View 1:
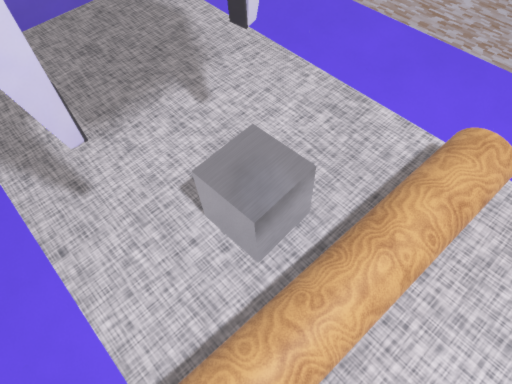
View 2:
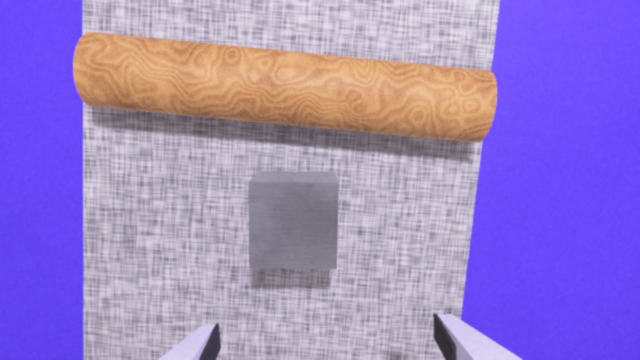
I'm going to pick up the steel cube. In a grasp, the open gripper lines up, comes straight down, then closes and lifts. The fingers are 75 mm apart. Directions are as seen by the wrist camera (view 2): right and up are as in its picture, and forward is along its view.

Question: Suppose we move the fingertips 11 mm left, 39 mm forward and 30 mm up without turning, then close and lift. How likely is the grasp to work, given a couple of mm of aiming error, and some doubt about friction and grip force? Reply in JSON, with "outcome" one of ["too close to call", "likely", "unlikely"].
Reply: {"outcome": "unlikely"}
